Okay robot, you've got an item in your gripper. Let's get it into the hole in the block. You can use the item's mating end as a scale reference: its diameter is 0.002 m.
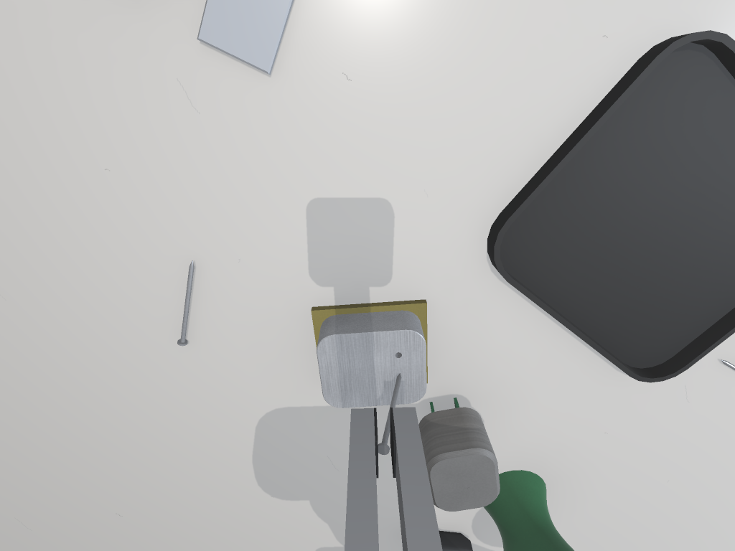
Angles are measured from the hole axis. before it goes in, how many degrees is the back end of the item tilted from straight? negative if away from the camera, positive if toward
+2.0°

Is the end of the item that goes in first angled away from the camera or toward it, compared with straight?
away

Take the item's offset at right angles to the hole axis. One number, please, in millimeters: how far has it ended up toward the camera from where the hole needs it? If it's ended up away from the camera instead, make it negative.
-9.4 mm

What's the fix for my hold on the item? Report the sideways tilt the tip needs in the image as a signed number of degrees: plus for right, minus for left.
-12.5°

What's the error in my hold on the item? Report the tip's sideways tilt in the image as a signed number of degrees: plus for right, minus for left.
12.5°
